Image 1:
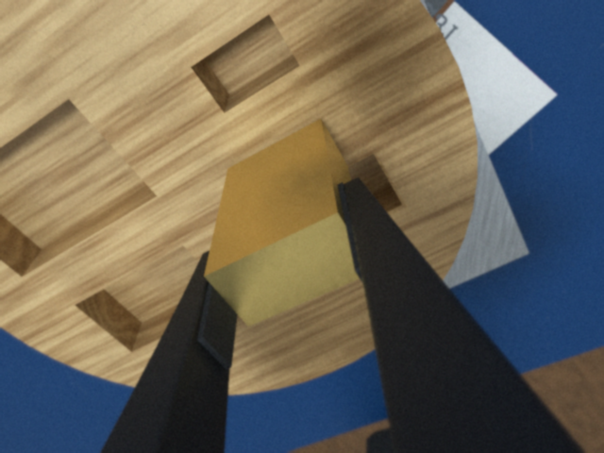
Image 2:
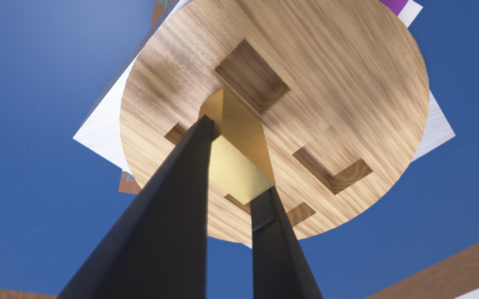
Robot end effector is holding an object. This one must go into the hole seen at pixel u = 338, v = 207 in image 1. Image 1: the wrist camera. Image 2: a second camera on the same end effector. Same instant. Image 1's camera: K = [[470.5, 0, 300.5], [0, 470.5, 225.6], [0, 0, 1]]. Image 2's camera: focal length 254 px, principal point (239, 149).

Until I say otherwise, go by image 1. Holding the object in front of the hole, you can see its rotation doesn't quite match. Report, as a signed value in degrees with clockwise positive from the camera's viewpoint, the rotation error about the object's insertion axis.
+2 degrees
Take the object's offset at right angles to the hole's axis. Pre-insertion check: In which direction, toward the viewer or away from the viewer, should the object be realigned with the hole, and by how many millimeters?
Away from the viewer, 18.8 mm
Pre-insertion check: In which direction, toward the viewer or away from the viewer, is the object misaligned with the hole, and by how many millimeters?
Toward the viewer, 18.8 mm
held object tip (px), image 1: (287, 167)
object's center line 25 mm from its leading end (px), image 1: (288, 207)
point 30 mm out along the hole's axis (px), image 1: (348, 259)
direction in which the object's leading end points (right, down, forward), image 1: [-0.03, -0.56, 0.83]
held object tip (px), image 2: (232, 116)
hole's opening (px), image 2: (253, 80)
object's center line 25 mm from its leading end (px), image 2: (232, 137)
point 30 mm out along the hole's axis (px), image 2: (258, 101)
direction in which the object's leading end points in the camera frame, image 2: [-0.04, -0.56, 0.83]
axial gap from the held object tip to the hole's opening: 1.8 mm
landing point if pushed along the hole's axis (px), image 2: (232, 114)
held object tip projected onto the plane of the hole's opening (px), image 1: (287, 164)
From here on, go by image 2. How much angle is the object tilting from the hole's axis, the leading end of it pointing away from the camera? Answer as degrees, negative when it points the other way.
0
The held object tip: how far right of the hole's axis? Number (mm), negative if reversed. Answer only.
-14.8
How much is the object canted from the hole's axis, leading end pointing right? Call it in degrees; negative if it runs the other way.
0
